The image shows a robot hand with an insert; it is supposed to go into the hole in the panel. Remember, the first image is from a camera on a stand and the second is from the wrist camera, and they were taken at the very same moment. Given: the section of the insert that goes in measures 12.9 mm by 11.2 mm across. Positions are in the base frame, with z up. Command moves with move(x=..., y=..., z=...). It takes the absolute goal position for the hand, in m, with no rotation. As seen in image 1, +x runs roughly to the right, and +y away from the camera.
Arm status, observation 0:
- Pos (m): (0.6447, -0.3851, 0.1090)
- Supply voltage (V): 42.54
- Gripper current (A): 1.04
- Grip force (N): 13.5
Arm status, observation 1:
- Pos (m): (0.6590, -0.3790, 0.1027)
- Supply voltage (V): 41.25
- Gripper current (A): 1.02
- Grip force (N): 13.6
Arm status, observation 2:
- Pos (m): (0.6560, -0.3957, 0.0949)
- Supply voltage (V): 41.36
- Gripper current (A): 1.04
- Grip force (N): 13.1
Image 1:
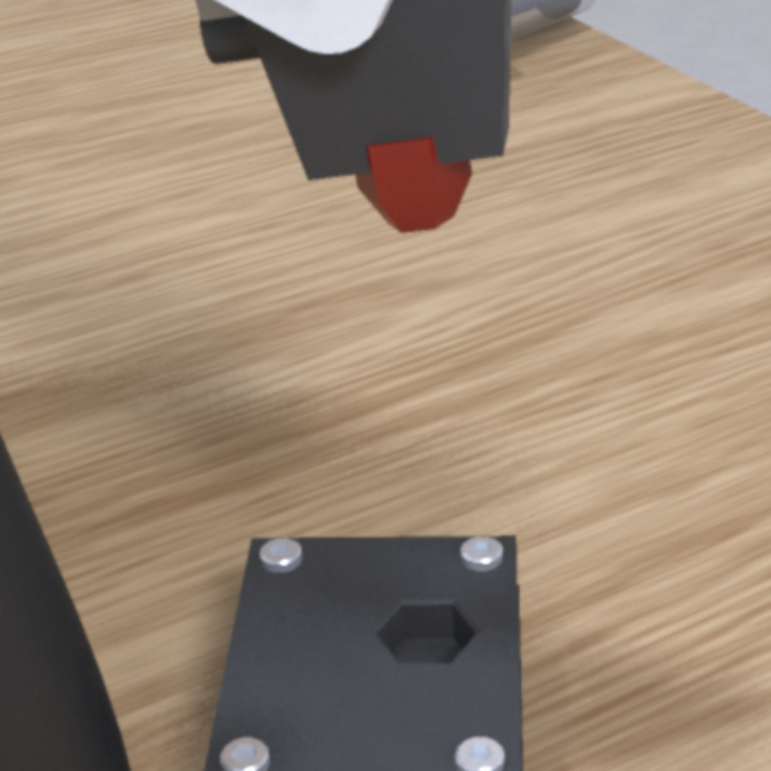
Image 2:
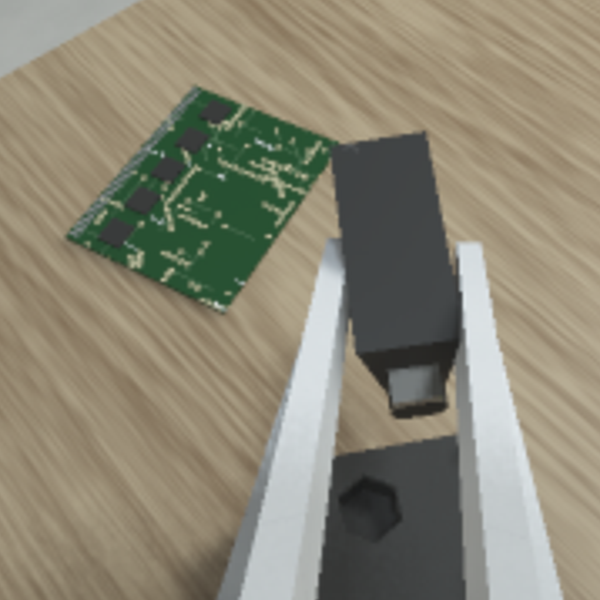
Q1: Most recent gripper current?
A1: 1.04 A
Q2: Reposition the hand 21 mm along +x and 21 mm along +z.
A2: move(x=0.6770, y=-0.3957, z=0.1159)
